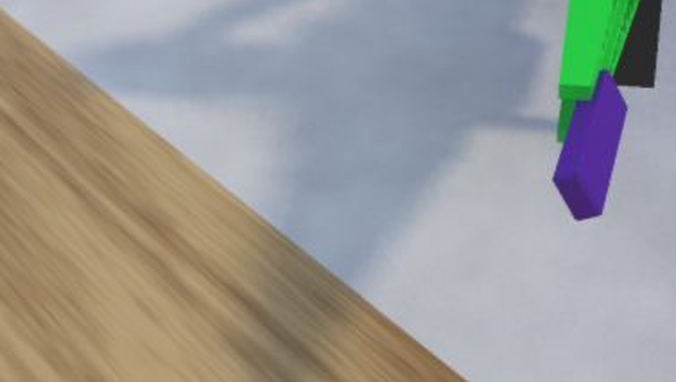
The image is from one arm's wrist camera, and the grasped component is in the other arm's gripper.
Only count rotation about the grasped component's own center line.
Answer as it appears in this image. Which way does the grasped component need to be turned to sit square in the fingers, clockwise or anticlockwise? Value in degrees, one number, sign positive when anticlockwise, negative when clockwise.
-27
